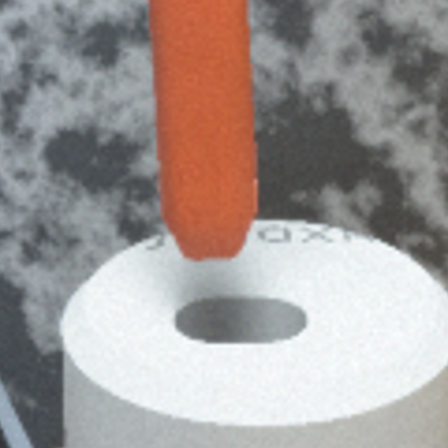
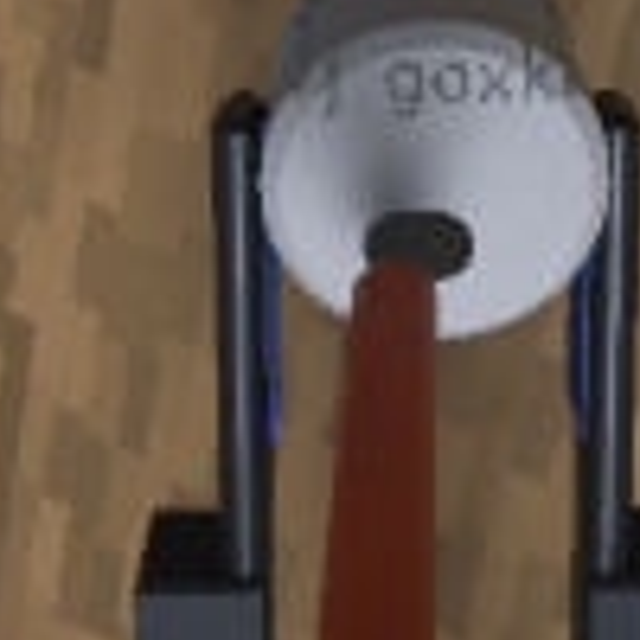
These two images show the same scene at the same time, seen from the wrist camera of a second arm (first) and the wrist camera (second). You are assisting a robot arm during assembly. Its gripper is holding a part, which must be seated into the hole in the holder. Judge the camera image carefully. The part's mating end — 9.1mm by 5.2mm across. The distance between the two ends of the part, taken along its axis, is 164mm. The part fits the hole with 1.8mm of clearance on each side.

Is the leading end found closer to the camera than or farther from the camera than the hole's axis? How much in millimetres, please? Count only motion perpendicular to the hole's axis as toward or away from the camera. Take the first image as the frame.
farther, 0.4 mm
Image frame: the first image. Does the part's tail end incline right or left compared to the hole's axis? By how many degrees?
left, 3°
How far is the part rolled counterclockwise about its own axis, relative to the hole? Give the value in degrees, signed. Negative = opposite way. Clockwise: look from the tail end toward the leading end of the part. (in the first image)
-1
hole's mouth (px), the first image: (240, 319)
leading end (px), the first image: (211, 253)
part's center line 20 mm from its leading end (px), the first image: (200, 44)
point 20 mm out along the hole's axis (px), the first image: (240, 112)
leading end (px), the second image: (395, 272)
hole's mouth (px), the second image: (418, 246)
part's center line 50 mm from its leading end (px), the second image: (379, 585)
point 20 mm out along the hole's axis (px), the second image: (424, 342)
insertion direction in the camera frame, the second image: [-0.01, -0.30, 0.95]
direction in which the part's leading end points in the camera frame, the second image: [0.03, -0.30, 0.95]
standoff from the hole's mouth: 6.4 mm
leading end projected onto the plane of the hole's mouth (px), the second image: (394, 244)
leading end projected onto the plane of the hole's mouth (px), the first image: (212, 317)
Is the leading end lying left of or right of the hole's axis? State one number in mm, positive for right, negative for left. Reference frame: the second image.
-2.7
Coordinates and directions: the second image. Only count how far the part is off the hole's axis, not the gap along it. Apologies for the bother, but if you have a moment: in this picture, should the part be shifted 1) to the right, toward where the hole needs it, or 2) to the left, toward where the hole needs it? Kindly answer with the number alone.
1
